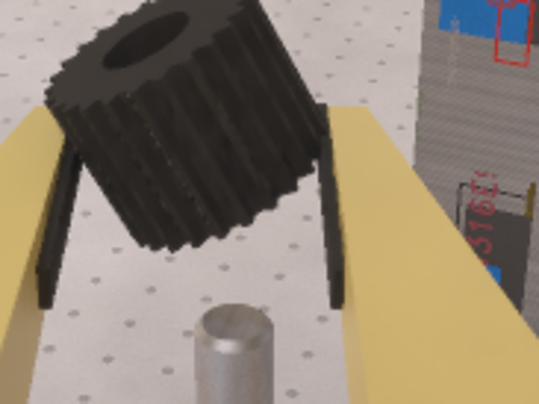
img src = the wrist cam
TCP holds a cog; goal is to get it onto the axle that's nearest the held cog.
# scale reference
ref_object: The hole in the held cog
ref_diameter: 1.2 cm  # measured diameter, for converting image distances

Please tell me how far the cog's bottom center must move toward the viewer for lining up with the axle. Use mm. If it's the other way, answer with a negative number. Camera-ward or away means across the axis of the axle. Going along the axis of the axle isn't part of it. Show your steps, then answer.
Bottom at (228, 178), axle at (234, 321)
Gap along the axis ≈ 14.6 mm
Pushed straight on, it lands at (229, 275)
Its miss has a component of 46.2 px away from the viewer
Scale that way ≈ 4.53 px/mm
Offset = 46.2 / 4.53 = 10.2 mm
Final answer: +10.2
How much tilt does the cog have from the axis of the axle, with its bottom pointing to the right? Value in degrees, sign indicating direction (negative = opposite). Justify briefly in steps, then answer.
Bottom at (228, 178)
20 mm back along its center line: (150, 48)
If it were straight, that would be at (227, 33)
The difference has a component of 77.6 px to the left
At about 8.38 px/mm, that's 77.6 / 8.38 = 9.3 mm
Its back end leans asin(9.3 / 20) = 28° that way, so its bottom points to the right
Final answer: +28
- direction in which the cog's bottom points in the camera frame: [0.46, 0.79, 0.40]
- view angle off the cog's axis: 65 degrees
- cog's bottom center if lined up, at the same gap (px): (233, 221)
